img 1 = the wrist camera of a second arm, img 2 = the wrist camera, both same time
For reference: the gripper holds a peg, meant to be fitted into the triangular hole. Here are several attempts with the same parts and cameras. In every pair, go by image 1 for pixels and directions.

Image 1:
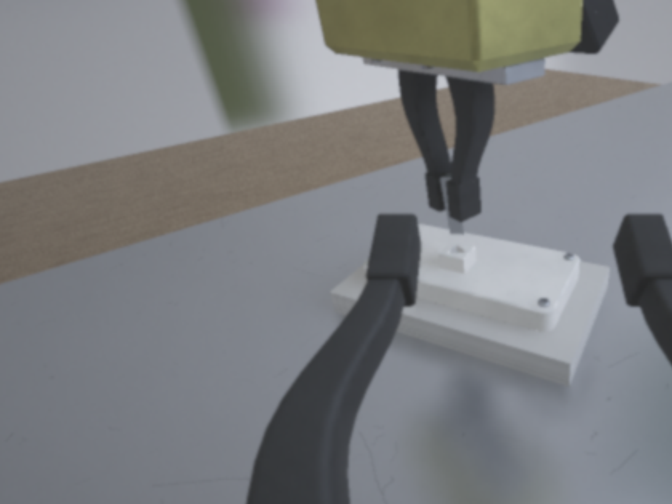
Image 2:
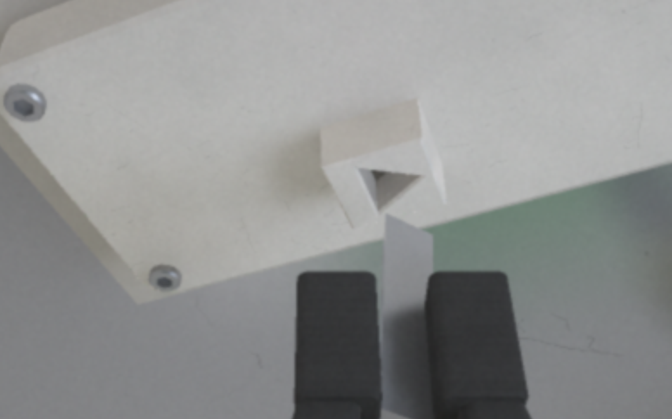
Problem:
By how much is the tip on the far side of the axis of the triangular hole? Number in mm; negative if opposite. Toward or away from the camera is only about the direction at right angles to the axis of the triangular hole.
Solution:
-0.4
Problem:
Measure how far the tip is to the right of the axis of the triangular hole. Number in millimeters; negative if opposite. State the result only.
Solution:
1.8
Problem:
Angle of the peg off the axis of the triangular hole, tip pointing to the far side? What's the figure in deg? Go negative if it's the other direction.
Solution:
-2
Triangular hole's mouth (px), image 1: (456, 249)
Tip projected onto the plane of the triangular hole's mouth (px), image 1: (460, 249)

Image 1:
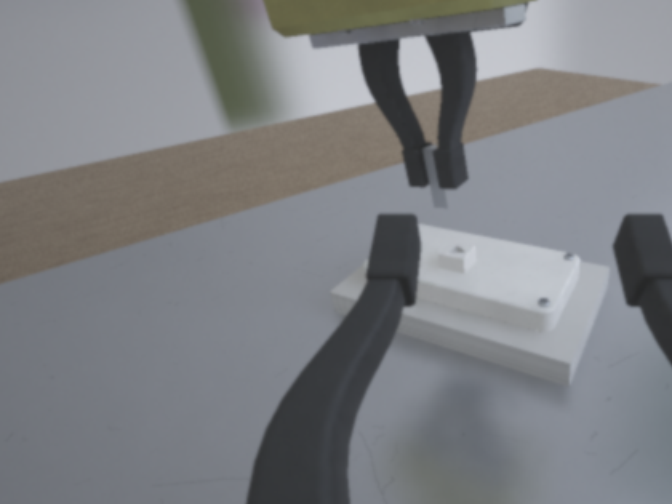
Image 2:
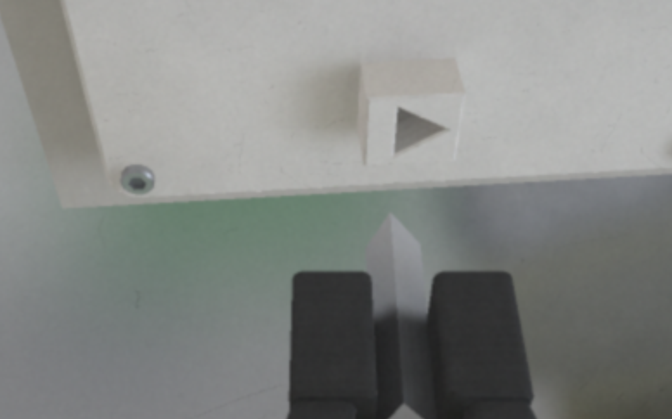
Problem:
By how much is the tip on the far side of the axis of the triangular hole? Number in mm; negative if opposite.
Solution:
4.6
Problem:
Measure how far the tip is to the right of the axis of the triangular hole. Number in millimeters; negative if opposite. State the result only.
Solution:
-4.6
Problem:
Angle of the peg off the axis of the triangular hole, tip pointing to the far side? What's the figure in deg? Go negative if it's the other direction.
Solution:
-3
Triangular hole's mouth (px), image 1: (456, 249)
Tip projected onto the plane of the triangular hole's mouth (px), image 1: (447, 246)

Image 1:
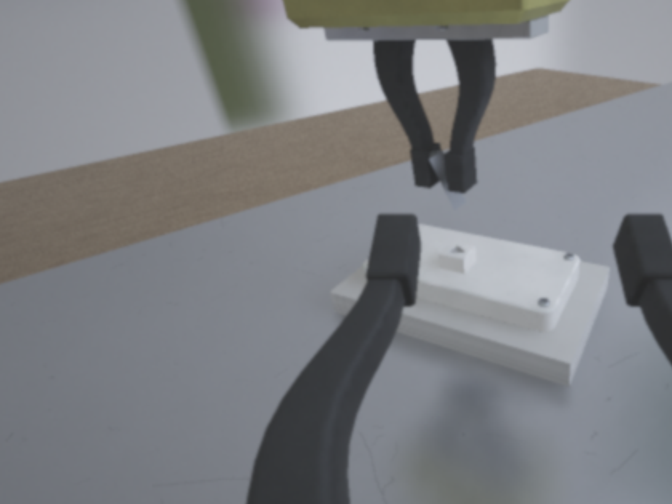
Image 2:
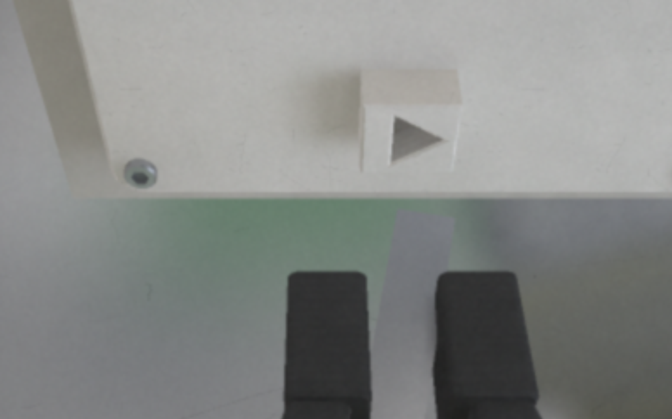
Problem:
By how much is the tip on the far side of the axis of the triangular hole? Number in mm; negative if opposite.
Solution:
4.6
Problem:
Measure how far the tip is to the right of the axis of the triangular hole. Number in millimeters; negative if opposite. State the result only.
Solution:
2.9
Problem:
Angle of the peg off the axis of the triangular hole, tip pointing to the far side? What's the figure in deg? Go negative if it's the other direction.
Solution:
7
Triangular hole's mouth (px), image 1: (456, 249)
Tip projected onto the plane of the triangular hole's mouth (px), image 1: (461, 244)

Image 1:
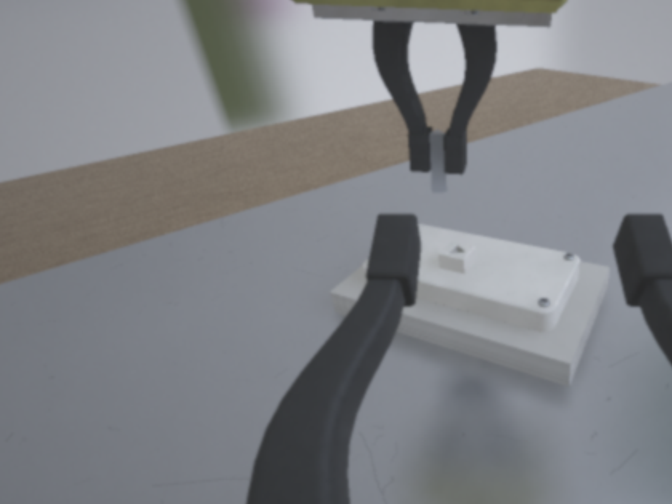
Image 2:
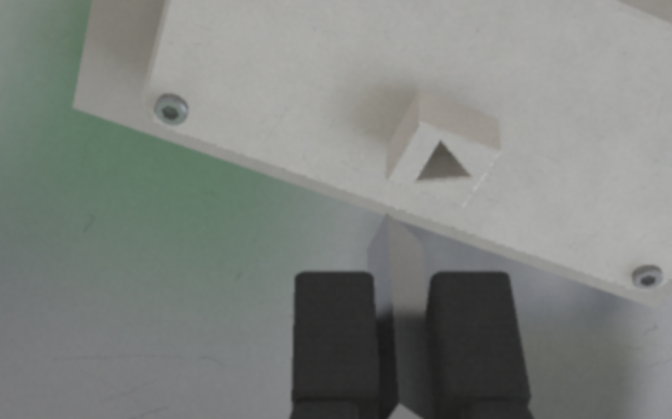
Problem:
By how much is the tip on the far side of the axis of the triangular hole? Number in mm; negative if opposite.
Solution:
12.2
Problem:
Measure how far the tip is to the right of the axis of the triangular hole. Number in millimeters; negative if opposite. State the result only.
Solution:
-5.6
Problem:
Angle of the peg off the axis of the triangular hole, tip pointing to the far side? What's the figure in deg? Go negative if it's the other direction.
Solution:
3
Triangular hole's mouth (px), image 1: (456, 249)
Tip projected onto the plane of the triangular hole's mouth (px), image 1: (444, 239)

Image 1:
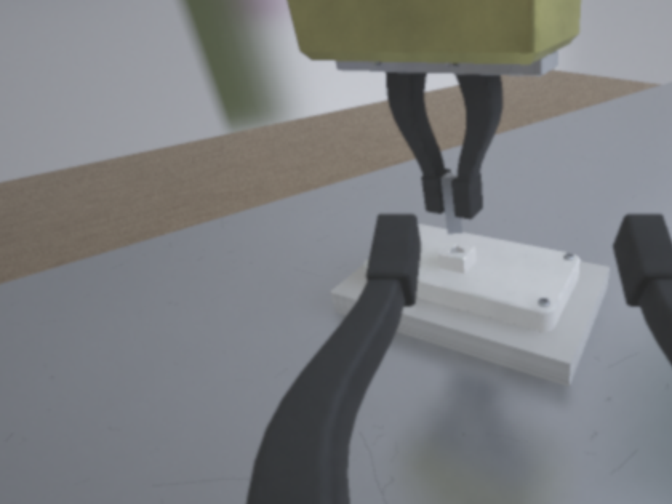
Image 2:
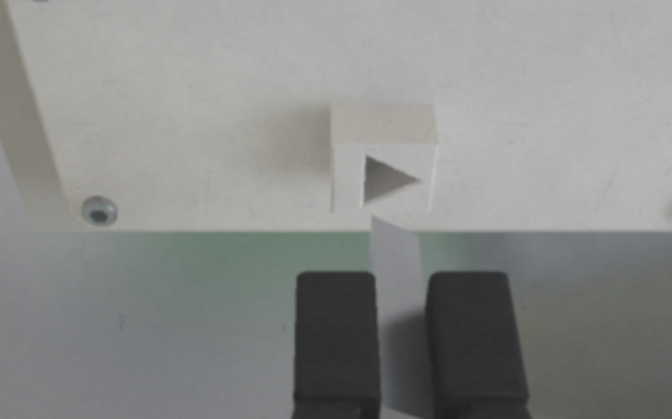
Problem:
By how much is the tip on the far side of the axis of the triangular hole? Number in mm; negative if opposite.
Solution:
0.0
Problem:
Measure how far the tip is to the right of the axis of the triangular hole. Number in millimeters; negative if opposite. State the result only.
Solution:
0.0
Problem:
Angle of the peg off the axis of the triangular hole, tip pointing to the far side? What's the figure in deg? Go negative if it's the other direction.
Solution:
0
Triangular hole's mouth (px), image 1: (456, 249)
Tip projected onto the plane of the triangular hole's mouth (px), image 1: (456, 249)
